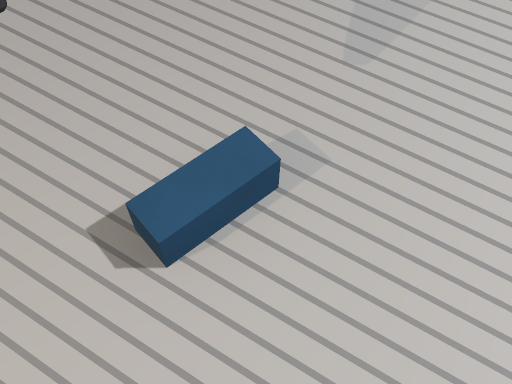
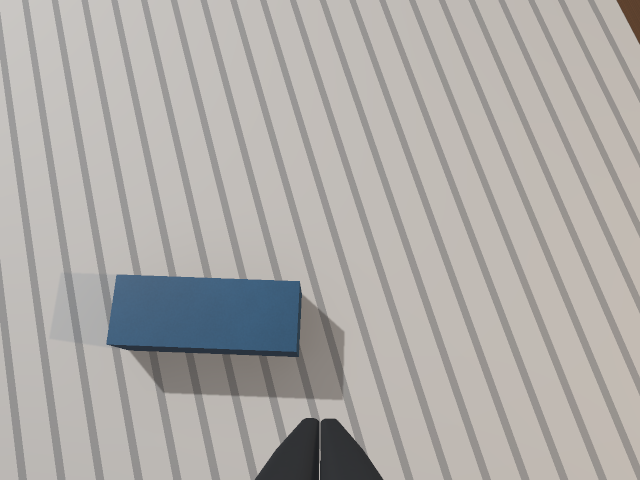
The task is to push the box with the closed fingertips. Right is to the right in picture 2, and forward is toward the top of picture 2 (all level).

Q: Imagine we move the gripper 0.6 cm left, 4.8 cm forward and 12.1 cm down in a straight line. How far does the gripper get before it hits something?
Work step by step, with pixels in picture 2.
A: Path of the gripper's tip: (320, 434) to (306, 306)
Height above the table: 13.1 cm to 1.0 cm
After 11.1 cm, a finger hits the box at (297, 327).
Answer: About 11.1 cm
